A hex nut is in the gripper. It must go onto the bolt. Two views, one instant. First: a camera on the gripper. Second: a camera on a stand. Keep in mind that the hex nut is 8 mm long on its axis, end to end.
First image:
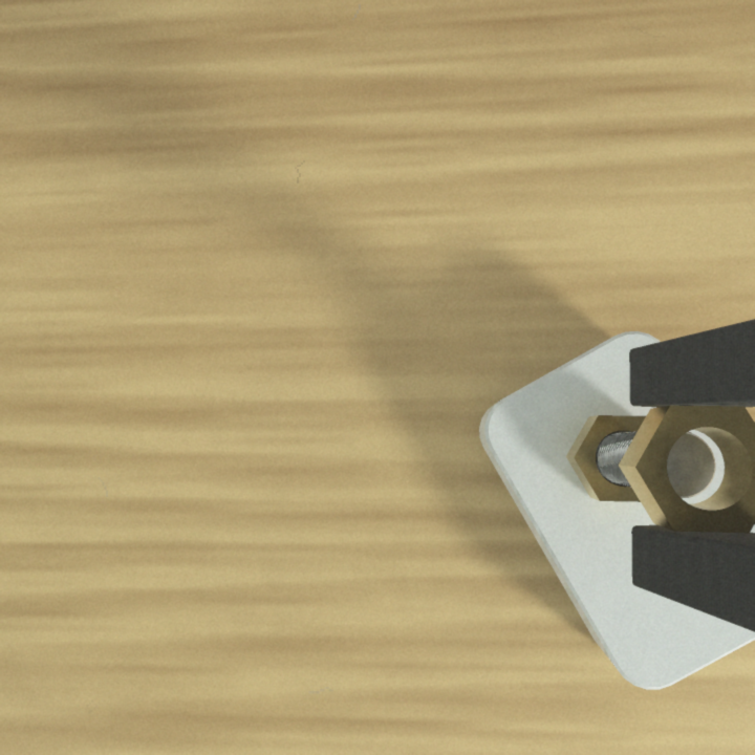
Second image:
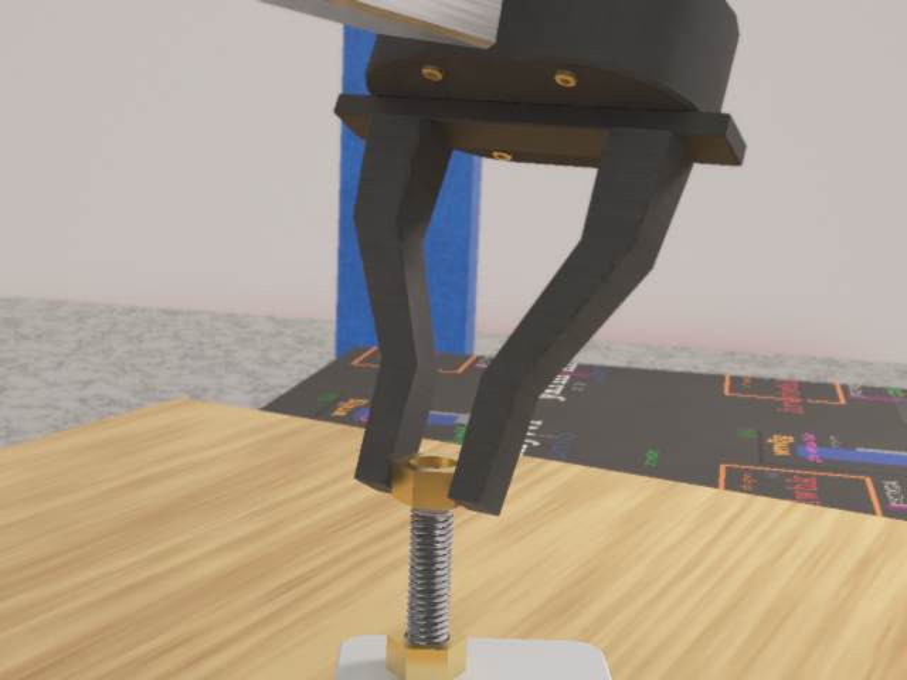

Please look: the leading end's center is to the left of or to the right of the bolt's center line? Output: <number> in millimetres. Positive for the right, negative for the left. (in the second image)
0
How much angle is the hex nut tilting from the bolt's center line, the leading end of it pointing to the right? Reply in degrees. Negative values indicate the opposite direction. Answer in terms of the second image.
0
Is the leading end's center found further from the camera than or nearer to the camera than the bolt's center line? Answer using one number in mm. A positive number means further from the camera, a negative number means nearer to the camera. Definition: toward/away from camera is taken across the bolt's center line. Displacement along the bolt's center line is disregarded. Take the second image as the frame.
0
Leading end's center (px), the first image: [685, 466]
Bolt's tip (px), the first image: [681, 464]
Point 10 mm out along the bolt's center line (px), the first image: [708, 467]
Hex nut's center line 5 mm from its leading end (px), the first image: [699, 467]
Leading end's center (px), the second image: [432, 498]
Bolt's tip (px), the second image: [432, 506]
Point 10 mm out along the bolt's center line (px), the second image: [433, 463]
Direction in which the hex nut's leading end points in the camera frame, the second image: [-0.04, 0.98, 0.17]
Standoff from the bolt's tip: 2 mm
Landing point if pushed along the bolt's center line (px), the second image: [432, 507]
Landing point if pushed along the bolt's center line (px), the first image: [680, 465]
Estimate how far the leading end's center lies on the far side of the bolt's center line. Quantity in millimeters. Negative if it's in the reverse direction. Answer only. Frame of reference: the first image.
0
